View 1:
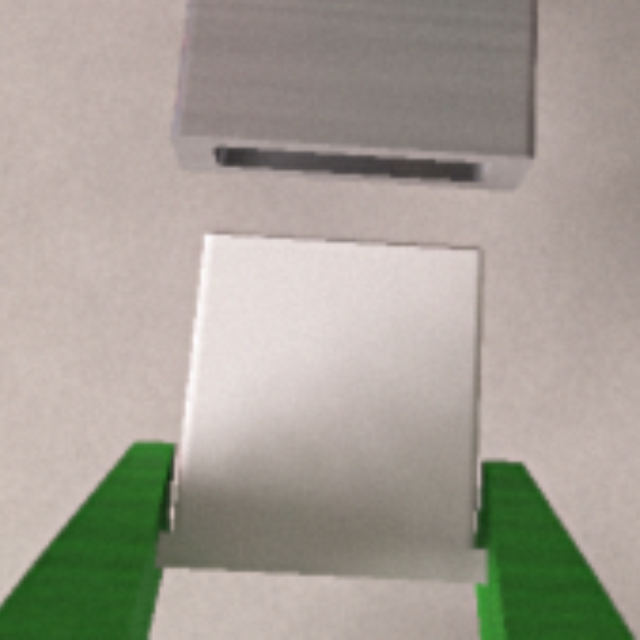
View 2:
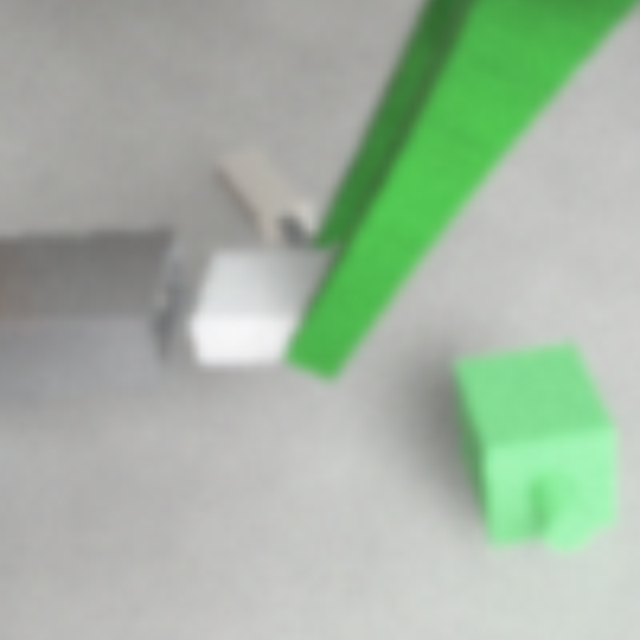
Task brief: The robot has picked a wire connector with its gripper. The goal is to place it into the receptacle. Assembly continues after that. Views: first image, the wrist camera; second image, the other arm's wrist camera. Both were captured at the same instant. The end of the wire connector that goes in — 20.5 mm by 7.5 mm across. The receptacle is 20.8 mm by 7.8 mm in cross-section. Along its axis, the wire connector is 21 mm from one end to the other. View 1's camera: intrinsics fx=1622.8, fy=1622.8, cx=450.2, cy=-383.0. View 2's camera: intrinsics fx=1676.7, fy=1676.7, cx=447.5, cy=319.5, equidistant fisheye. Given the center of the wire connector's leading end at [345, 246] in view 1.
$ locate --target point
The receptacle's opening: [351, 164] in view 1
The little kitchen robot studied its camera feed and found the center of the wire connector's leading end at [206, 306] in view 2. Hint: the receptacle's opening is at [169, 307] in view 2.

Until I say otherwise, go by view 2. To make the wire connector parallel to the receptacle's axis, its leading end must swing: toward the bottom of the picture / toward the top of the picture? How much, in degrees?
0 degrees
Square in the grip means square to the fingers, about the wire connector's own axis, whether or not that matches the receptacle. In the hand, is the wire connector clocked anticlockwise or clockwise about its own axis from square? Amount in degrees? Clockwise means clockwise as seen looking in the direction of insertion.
0 degrees
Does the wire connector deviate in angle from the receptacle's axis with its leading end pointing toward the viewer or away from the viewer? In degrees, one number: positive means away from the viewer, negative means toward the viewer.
0
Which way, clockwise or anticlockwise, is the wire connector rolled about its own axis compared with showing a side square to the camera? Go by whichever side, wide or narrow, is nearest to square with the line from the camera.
Anticlockwise
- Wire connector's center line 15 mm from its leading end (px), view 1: [328, 471]
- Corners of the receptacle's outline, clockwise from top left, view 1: [212, 145], [491, 163], [481, 182], [217, 166]
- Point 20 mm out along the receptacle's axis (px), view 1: [329, 457]
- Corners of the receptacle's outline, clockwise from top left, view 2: [177, 251], [184, 292], [162, 367], [153, 324]
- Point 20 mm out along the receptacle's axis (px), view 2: [295, 303]
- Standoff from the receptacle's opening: 6 mm
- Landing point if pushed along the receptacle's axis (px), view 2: [169, 307]
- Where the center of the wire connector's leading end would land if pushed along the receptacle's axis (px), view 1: [351, 164]
